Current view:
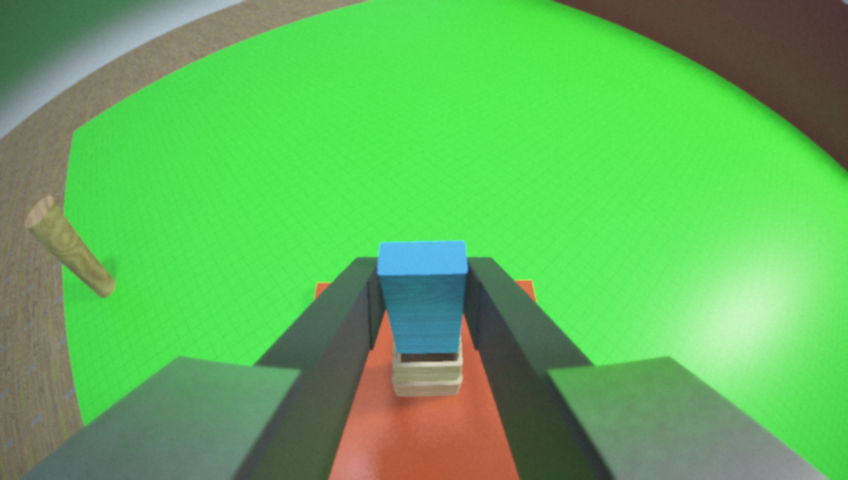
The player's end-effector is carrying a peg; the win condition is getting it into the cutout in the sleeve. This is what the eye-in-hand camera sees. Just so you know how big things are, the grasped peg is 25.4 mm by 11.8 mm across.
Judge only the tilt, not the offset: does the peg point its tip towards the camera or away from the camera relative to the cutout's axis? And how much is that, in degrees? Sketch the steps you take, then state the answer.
Tip at (427, 340)
50 mm back along its center line: (423, 271)
If it were straight, that would be at (429, 273)
The difference has a component of 1.7 px away from the camera
At about 2.74 px/mm, that's 1.7 / 2.74 = 0.6 mm
Its top leans asin(0.6 / 50) = 1° that way, so its tip points towards the camera
So: 1° towards
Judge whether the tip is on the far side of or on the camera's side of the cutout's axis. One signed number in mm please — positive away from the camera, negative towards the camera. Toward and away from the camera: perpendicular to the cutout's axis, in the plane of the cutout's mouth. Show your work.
Tip at (427, 340), cutout at (427, 348)
Gap along the axis ≈ 9.3 mm
Pushed straight in, it lands at (427, 348)
Its miss has a component of 0.1 px away from the camera
Scale that way ≈ 2.09 px/mm
Offset = 0.1 / 2.09 = 0.0 mm
So: 0.0
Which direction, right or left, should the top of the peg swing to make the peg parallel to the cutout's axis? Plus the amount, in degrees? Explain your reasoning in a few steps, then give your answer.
Tip at (427, 340)
50 mm back along its center line: (423, 271)
If it were straight, that would be at (429, 273)
The difference has a component of 5.9 px left
At about 3.32 px/mm, that's 5.9 / 3.32 = 1.8 mm
Its top leans asin(1.8 / 50) = 2° that way, so its tip points right
So: 2° right
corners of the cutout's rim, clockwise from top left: (398, 336), (455, 335), (457, 360), (397, 361)
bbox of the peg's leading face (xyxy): [396, 326, 458, 353]
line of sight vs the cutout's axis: 22°
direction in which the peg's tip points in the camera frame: [0.04, 0.64, 0.77]
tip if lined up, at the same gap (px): (427, 340)
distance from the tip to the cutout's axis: 0.1 mm
